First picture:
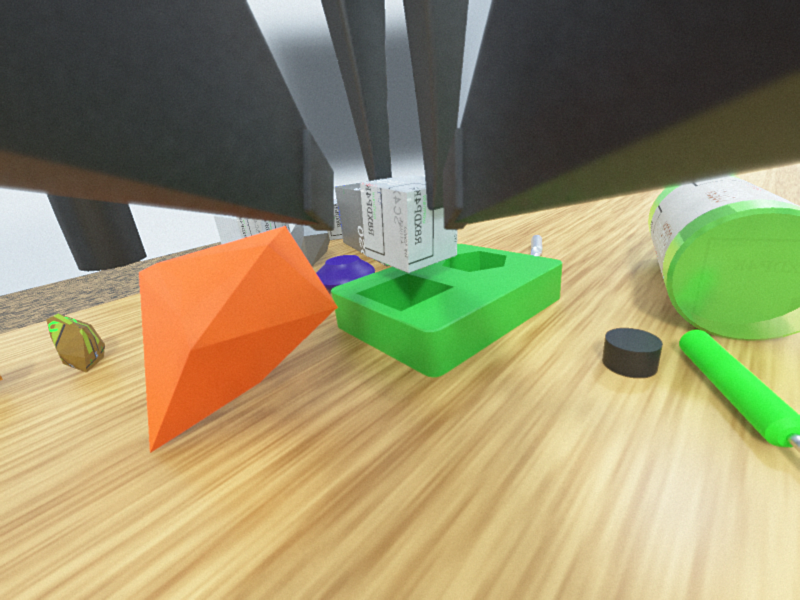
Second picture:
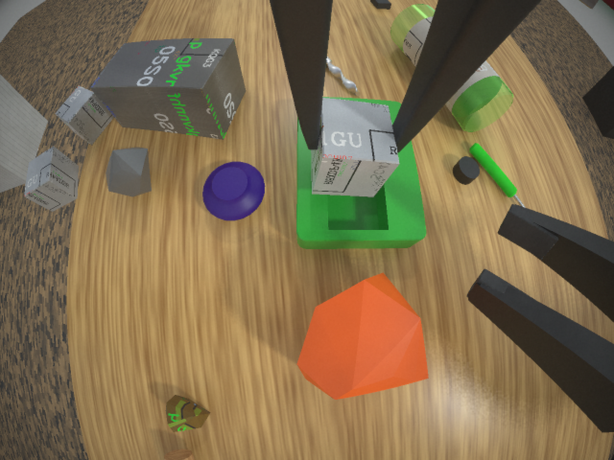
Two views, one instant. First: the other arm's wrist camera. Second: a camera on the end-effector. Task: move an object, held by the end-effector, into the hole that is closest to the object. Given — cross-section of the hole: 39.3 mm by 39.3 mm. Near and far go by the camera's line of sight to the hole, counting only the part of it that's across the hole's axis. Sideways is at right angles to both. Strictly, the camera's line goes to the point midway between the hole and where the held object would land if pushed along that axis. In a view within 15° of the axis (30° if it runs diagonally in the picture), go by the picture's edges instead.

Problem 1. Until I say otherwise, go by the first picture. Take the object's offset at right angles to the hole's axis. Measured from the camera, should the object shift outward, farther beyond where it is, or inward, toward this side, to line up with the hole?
Inward
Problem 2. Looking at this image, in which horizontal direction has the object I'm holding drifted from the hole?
To the right.
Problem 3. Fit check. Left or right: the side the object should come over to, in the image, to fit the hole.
Left
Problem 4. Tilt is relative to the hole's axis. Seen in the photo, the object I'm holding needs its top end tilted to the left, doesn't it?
Yes
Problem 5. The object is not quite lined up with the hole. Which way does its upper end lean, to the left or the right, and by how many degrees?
To the right, 4°
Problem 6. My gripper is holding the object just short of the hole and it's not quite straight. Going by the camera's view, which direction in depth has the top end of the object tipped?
Toward the camera
